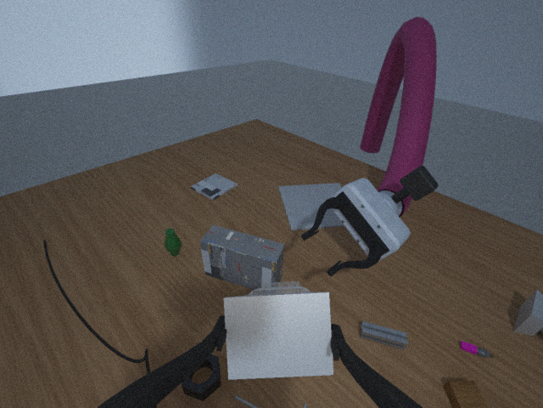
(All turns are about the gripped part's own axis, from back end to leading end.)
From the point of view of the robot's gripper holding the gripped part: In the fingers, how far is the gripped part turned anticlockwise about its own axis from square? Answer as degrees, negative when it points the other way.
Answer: 7

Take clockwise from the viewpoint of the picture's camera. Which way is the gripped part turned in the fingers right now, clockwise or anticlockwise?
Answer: Anticlockwise

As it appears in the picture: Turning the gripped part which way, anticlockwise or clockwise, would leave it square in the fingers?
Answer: Clockwise
